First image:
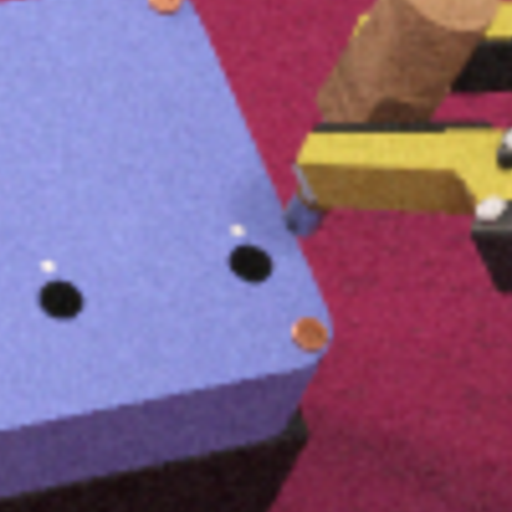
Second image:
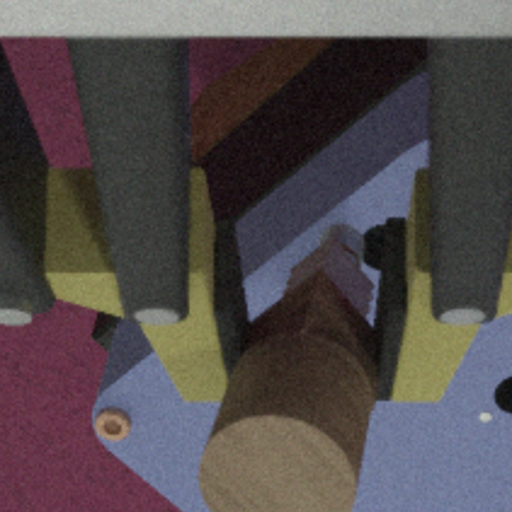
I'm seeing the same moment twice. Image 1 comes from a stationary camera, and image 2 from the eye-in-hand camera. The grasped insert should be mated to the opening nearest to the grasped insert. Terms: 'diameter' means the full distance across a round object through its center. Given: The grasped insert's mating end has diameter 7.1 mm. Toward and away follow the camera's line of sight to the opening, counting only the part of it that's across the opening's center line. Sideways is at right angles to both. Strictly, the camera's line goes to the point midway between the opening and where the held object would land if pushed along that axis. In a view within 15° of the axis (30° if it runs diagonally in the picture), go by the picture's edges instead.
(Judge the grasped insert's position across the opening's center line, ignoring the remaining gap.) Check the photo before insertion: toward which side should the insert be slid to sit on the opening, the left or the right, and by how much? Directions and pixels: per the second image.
The right, 6.6 mm
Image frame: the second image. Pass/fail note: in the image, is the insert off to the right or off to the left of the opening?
Off to the left
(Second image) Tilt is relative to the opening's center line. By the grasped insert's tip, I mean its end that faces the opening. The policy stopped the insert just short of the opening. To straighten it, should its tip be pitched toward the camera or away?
Its tip should be pitched toward the camera.
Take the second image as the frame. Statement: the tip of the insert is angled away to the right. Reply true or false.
true
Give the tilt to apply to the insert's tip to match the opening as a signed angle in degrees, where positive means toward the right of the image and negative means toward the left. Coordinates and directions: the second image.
-5°
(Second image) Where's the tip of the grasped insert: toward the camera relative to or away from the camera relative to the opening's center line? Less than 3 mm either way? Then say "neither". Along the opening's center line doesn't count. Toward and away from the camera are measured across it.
Toward
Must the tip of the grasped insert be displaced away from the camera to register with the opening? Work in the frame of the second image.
Yes
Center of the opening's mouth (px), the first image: [251, 263]
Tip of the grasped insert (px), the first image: [300, 221]
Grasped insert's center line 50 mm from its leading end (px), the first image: [412, 46]
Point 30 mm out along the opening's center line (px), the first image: [296, 168]
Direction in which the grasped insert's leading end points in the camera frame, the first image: [-0.33, 0.62, 0.71]
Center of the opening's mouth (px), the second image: [384, 247]
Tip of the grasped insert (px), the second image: [341, 245]
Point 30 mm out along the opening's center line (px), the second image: [385, 352]
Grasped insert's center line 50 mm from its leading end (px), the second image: [295, 414]
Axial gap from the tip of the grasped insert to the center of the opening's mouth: 8.3 mm
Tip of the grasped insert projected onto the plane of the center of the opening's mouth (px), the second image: [342, 219]
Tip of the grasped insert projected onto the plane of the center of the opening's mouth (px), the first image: [287, 247]
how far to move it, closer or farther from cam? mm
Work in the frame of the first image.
closer, 6.7 mm
